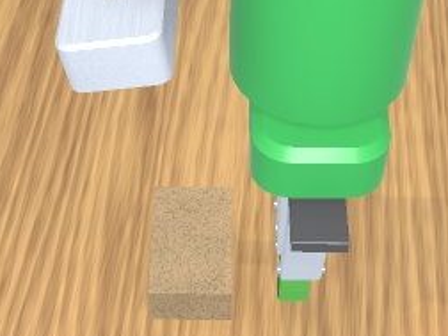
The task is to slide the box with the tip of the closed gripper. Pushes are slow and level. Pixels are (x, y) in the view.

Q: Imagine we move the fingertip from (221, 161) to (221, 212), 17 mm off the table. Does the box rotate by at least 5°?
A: Yes.
